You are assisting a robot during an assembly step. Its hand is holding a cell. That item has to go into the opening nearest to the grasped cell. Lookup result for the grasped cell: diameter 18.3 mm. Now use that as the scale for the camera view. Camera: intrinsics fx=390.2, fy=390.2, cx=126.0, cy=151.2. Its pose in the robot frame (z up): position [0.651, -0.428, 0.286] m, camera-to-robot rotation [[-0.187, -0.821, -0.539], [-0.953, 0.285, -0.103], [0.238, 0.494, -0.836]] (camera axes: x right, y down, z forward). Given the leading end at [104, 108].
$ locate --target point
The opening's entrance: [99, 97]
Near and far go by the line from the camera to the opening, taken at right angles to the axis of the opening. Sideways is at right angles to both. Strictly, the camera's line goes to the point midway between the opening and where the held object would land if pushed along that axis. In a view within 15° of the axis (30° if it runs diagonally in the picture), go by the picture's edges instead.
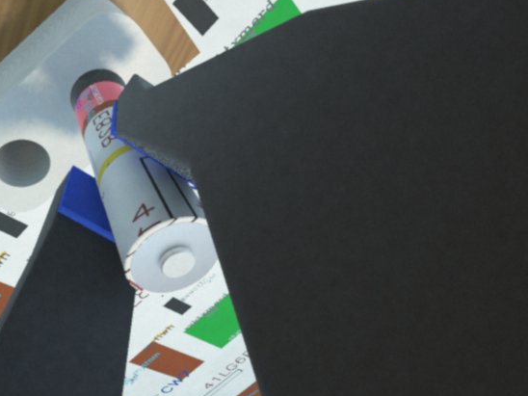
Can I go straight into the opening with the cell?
Yes. It's lined up and straight, so guide it straight in.

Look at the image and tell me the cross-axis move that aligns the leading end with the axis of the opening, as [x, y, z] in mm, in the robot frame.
[0.1, -0.2, 0.0]

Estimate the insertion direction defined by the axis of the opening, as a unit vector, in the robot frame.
[0.00, 0.00, -1.00]

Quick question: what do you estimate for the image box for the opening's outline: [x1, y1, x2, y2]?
[70, 68, 127, 123]

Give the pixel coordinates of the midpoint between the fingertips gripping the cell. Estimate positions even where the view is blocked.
[127, 156]

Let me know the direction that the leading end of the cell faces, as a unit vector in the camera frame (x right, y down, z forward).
[-0.24, -0.50, 0.84]

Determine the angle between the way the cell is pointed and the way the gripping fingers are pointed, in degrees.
16°
